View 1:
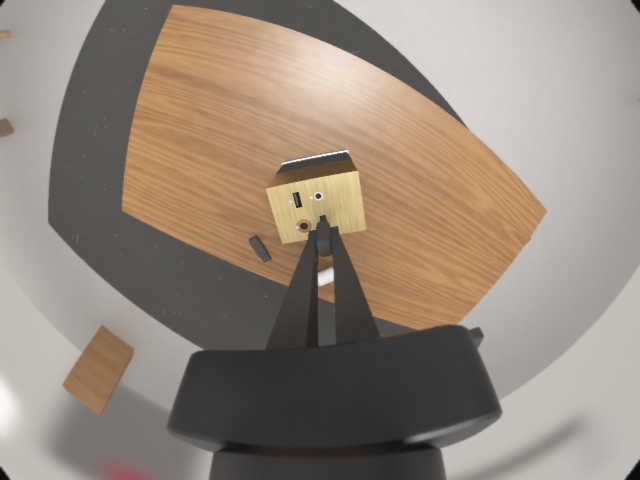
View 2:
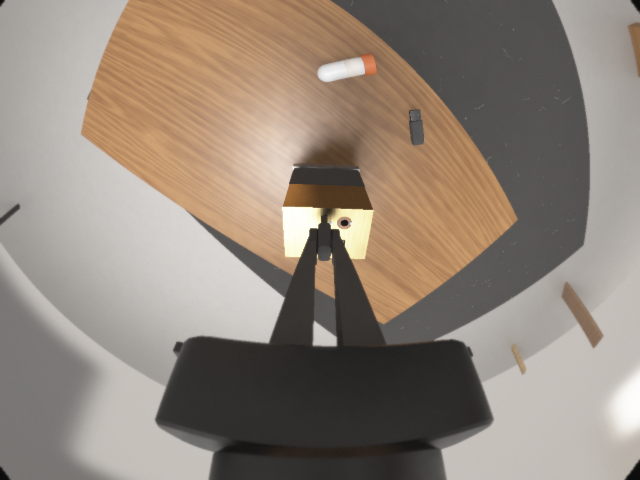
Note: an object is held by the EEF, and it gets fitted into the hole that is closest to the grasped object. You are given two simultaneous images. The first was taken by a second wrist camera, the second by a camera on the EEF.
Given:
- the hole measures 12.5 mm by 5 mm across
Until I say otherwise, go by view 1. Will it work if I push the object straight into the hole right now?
Yes. It's lined up and straight, so push it straight in.
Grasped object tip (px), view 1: (324, 222)
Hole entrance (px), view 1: (323, 222)
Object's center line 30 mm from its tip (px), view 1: (324, 241)
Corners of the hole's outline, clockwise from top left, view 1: (319, 215), (325, 214), (328, 229), (322, 230)
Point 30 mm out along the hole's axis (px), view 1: (323, 241)
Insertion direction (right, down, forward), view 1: [0.02, -0.48, 0.88]
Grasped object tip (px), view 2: (324, 222)
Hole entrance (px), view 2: (324, 222)
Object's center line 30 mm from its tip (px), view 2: (324, 245)
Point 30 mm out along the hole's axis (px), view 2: (324, 245)
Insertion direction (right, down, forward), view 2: [0.01, -0.57, 0.82]
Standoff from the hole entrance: 0 mm
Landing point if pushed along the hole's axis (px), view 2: (324, 222)
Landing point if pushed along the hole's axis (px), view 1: (324, 222)
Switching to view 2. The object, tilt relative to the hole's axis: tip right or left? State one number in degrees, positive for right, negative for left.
0
